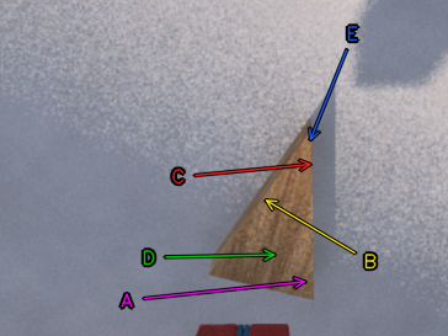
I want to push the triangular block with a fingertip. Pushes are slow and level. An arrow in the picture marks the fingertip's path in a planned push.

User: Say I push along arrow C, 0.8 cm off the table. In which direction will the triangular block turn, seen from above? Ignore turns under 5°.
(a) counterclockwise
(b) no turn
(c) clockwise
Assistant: c

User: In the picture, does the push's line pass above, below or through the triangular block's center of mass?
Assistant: Above it

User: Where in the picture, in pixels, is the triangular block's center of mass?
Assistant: [277, 229]

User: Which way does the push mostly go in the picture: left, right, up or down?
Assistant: right

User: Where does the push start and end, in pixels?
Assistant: From [194, 175] to [310, 164]
